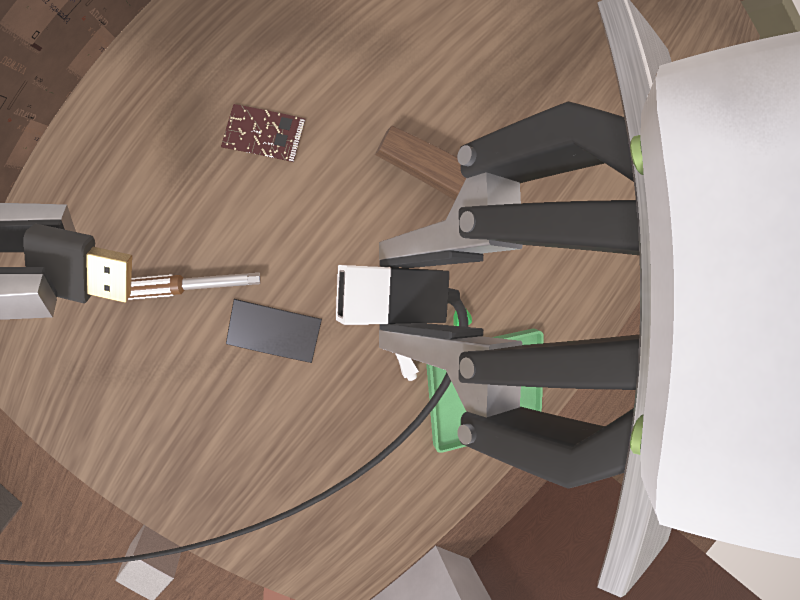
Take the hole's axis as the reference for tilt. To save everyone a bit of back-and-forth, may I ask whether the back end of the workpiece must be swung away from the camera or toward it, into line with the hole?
Toward
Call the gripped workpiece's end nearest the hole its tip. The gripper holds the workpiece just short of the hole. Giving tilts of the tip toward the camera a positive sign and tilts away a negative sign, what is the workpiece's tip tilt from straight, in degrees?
+2°
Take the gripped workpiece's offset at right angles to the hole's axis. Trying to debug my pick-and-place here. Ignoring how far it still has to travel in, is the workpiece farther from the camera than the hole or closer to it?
Closer
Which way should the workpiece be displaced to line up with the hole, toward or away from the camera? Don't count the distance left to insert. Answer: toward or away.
away
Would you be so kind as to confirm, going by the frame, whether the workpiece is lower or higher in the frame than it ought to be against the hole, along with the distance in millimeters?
Higher, 2.9 mm
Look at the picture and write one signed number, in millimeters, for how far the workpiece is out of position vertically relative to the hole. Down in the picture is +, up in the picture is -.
-2.9 mm
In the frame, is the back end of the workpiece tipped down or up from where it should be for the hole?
up
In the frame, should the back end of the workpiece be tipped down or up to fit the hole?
down
